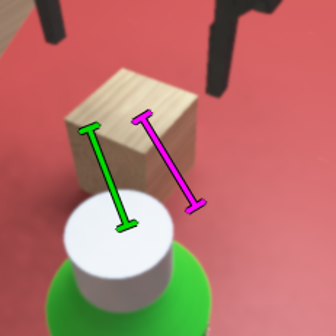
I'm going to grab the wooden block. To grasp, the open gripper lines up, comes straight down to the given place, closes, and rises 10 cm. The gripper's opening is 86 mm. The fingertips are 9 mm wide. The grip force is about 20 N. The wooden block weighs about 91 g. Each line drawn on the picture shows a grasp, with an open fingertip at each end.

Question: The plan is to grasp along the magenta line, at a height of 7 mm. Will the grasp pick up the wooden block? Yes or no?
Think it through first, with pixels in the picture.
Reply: Open fingertips: (142, 117) and (195, 206)
Way in: clear.
The fingers overlap it by 48 mm from their tips.
They meet a corner or a slope.
That's too steep for friction to hold.
Answer: No
